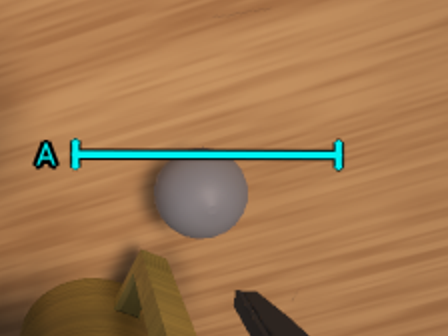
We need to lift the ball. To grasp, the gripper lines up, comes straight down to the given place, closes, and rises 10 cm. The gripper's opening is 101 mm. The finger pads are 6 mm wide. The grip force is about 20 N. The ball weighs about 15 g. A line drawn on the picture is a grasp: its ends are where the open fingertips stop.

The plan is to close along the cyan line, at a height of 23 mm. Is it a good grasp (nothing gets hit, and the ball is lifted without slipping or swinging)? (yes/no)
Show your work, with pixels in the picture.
Open fingertips: [75, 154] and [338, 155]
Way in: clear.
The fingers overlap it by 7 mm from their tips.
They only catch its edge, so the first finger pushes it aside.
Answer: no
